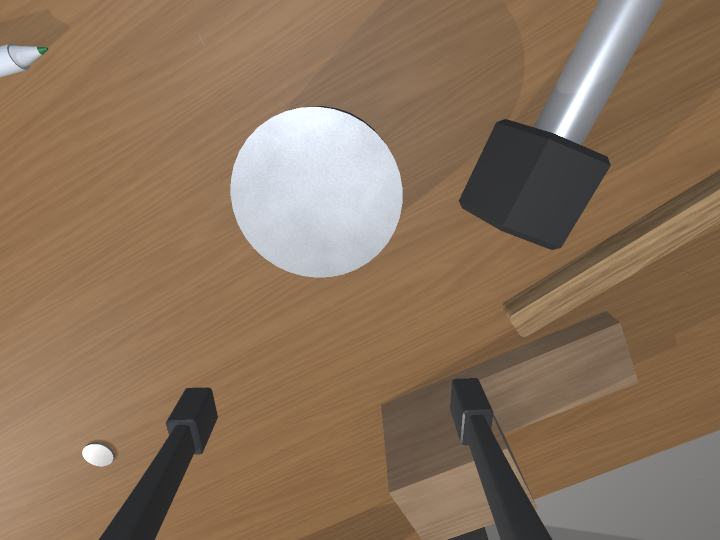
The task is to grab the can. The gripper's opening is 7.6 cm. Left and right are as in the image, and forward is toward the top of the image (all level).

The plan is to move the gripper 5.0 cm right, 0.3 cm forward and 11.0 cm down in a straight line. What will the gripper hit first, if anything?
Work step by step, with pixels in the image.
Path of the gripper's tip: (333, 398) to (428, 262)
Height above the table: 12.8 cm to 1.8 cm
After 10.3 cm, a finger hits the can at (335, 266).
Answer: The can
